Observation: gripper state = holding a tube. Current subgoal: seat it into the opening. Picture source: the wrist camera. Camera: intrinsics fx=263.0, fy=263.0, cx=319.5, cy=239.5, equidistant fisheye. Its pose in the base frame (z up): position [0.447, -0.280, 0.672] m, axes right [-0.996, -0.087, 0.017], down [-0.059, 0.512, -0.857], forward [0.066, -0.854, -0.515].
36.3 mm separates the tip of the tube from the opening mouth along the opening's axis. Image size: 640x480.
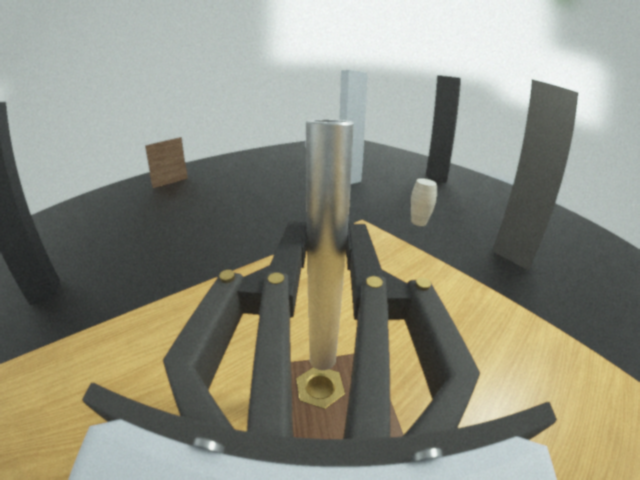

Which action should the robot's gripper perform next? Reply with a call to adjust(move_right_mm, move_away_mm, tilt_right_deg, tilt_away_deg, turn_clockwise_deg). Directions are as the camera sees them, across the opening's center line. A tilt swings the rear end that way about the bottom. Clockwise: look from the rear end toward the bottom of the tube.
adjust(-0.9, -0.3, 0, 0, 0)
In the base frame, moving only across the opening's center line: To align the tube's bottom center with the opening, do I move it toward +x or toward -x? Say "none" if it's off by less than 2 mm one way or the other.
none
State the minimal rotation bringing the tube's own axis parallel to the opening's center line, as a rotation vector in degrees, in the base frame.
[0, 0, 0]
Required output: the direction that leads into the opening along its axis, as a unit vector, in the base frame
[0.00, 0.00, -1.00]
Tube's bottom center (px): [322, 359]
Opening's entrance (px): [320, 385]
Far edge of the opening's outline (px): [320, 374]
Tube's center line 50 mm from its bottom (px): [324, 302]
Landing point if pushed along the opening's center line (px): [321, 385]
